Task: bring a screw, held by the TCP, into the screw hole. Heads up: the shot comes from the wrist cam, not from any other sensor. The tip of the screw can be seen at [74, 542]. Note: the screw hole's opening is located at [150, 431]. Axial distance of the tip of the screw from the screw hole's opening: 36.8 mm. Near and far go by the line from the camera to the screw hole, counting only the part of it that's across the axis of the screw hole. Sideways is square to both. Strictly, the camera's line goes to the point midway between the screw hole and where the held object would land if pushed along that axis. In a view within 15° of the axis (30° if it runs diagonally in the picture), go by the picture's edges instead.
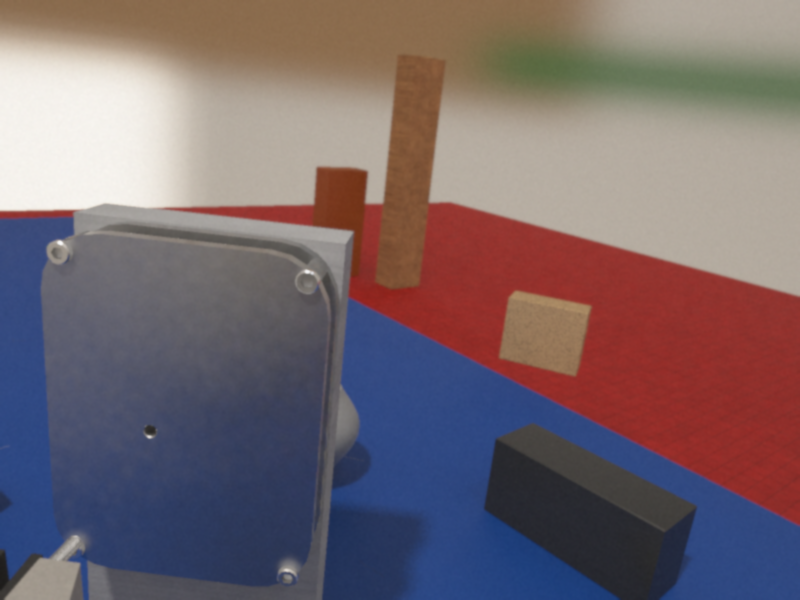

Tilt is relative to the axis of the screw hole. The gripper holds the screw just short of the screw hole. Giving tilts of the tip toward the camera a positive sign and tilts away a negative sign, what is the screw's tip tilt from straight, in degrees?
-8°
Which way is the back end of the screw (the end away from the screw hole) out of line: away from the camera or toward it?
Toward it
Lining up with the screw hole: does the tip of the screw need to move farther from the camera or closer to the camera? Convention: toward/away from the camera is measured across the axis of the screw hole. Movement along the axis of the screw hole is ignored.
closer
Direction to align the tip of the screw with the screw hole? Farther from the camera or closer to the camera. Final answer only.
closer
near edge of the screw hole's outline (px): [153, 426]
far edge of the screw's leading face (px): [70, 547]
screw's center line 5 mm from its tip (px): [62, 555]
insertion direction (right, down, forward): [0.06, -0.29, 0.96]
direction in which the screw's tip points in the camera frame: [0.00, -0.15, 0.99]
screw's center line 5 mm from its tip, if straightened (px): [61, 558]
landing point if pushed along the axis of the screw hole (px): [149, 451]
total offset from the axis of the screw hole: 6 mm
